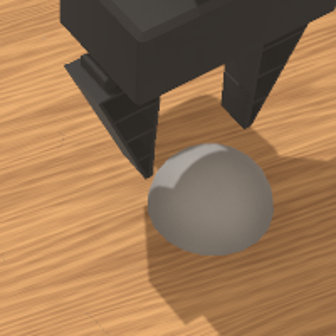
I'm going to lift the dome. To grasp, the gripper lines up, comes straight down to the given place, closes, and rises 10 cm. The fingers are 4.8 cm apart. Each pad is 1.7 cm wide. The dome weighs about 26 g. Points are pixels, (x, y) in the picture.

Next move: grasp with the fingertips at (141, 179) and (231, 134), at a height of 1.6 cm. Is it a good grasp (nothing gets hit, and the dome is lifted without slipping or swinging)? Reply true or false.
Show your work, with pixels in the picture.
Way in: clear.
The fingers overlap it by 1.0 cm from their tips.
They meet a corner or a slope.
That's too steep for friction to hold.
Answer: false
